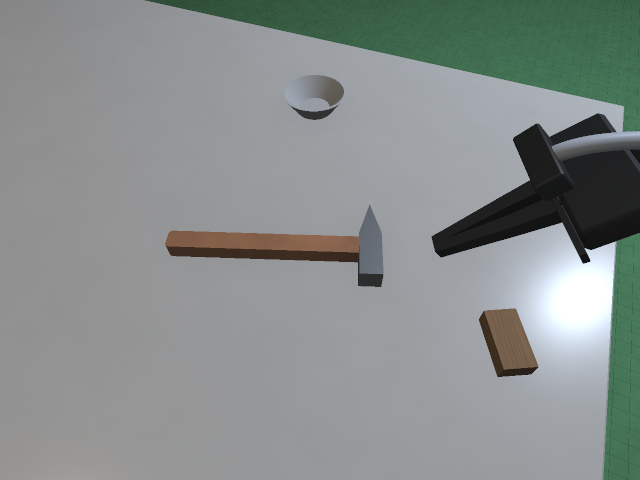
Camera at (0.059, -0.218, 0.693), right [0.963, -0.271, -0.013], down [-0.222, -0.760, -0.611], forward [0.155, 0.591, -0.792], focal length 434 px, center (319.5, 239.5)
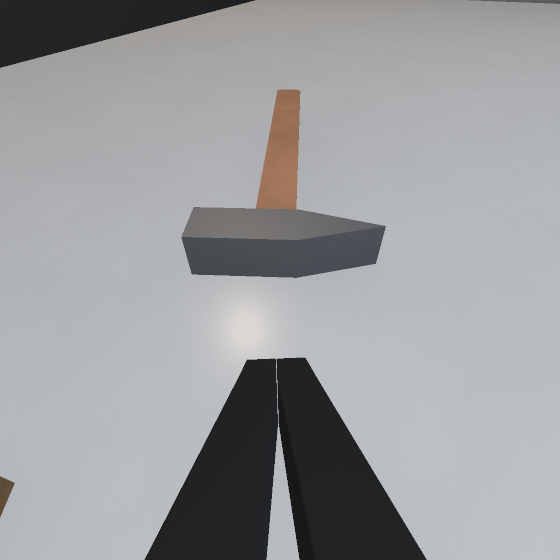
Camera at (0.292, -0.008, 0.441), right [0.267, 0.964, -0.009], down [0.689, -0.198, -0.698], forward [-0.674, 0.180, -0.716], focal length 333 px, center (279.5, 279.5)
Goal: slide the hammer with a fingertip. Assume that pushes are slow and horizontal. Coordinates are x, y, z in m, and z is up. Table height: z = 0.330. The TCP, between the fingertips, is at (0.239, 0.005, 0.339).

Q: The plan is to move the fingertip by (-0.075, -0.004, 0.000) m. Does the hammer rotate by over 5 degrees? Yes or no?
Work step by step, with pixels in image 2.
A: The push goes from (276, 378) to (229, 241).
In image 2, it goes mostly up.
The center of mass is at (270, 225).
The push's line passes left of the center of mass.
Pushing up, left of the center of mass, turns it clockwise.
Answer: Yes

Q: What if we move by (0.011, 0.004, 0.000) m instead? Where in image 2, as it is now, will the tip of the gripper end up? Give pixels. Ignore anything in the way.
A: (299, 407)

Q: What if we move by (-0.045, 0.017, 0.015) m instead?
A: (289, 249)
